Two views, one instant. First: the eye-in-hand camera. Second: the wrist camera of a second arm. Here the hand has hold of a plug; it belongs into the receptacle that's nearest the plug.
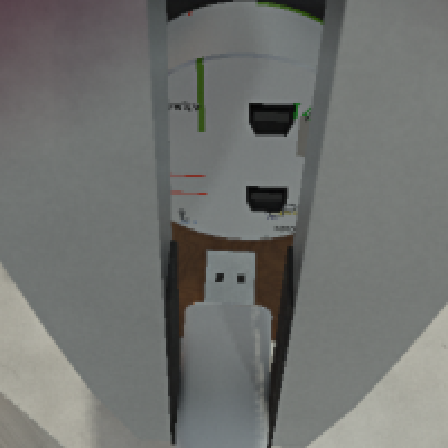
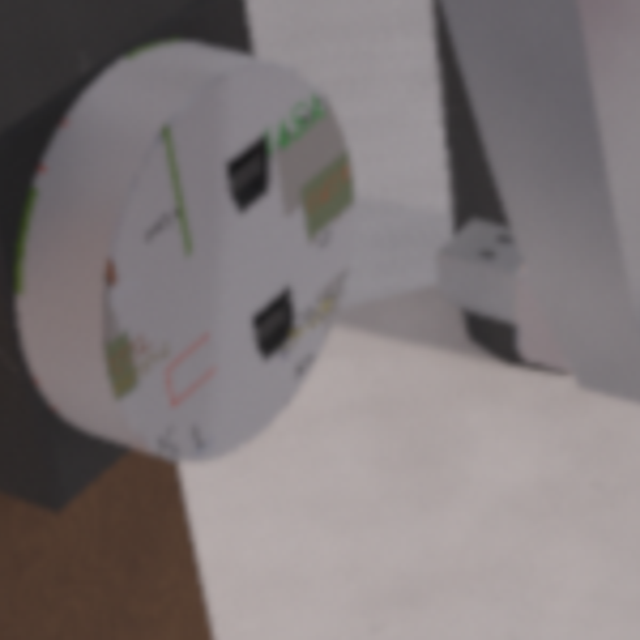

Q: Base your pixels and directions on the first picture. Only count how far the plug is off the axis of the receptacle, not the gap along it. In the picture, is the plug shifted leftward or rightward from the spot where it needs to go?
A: It's shifted leftward.
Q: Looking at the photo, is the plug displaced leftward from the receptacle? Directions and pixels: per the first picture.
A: Yes
